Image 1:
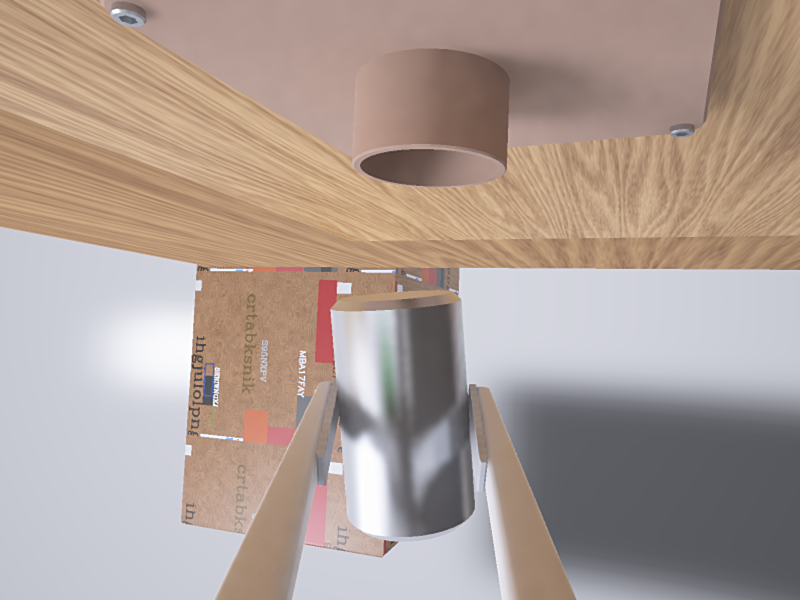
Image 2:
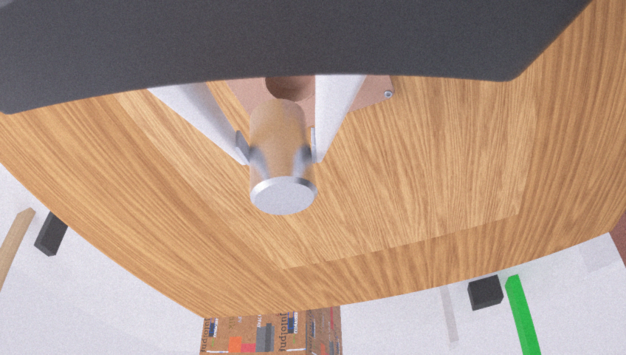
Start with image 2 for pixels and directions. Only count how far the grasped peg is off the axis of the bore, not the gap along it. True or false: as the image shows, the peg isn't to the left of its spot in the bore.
False
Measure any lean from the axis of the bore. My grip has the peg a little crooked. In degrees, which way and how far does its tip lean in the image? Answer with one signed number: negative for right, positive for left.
8°
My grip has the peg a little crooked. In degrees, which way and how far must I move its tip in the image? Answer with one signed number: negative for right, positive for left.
-8°
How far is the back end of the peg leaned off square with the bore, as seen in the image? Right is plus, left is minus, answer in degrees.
8°
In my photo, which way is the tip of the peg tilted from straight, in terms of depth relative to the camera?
Toward the camera
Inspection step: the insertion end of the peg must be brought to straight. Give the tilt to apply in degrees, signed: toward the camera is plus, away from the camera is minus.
-6°
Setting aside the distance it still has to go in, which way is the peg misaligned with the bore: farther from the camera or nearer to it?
Farther
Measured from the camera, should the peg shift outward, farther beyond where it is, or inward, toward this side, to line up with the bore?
Inward
